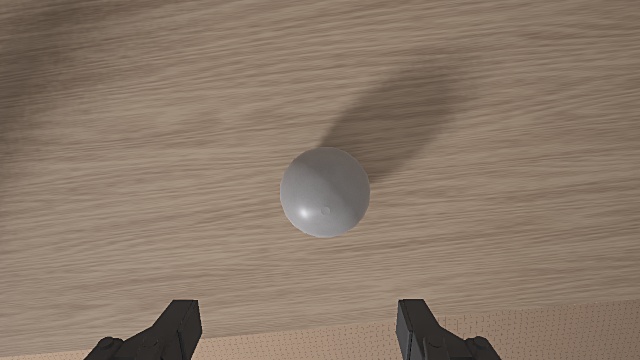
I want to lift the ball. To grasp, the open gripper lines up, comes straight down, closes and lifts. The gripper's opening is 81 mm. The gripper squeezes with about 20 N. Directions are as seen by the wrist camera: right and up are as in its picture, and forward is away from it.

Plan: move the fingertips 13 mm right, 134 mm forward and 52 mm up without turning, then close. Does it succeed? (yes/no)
yes

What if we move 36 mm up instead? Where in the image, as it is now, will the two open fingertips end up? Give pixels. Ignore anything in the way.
[200, 228] and [396, 228]

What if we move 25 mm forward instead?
[218, 295] and [385, 295]

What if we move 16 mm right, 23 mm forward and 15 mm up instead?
[251, 265] and [420, 265]
